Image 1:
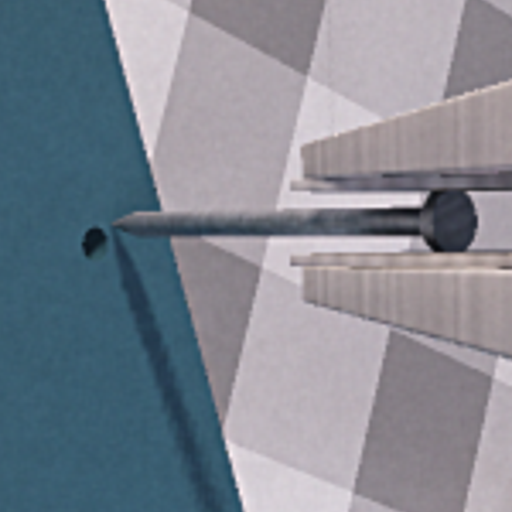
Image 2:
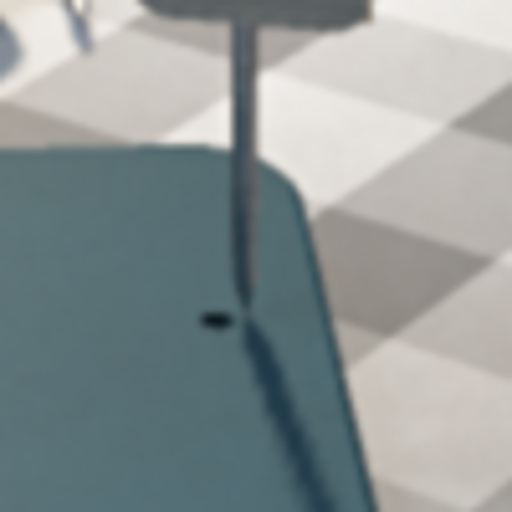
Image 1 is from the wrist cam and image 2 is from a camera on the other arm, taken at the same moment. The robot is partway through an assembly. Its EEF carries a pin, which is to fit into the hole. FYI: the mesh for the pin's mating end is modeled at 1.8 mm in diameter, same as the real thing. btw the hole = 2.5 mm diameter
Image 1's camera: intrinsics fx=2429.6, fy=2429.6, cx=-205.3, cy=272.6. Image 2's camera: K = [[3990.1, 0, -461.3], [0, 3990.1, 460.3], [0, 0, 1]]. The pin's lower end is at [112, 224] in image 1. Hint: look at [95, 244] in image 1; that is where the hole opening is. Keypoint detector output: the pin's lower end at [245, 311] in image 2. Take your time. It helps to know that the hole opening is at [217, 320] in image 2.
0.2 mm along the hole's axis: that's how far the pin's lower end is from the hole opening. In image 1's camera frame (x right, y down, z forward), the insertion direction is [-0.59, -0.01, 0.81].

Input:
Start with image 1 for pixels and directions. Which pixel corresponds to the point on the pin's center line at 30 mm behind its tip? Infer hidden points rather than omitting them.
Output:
[434, 221]

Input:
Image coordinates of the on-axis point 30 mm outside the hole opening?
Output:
[428, 246]

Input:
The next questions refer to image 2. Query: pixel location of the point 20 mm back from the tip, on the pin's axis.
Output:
[244, 43]

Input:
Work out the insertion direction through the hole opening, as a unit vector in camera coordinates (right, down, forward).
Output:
[0.06, 0.85, 0.52]

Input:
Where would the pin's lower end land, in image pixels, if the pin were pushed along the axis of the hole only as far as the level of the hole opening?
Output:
[245, 313]

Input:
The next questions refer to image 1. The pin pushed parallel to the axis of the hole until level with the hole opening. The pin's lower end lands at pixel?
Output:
[111, 224]

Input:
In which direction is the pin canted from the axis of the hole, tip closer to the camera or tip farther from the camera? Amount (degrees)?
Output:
farther, 2 degrees

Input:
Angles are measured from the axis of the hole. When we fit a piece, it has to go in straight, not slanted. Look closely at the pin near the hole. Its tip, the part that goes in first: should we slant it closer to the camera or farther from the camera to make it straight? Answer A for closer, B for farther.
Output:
A

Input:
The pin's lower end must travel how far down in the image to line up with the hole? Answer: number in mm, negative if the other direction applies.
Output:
+1

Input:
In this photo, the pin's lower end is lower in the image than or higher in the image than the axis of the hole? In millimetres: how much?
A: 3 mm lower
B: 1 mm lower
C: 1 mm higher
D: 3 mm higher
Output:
C

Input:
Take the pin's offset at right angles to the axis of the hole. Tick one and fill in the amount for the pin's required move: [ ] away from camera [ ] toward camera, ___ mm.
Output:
Toward camera, 2 mm

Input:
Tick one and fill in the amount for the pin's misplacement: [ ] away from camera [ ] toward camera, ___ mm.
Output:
Away from camera, 2 mm

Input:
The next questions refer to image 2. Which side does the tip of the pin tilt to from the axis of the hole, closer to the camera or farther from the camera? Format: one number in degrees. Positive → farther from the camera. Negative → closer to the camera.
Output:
-1
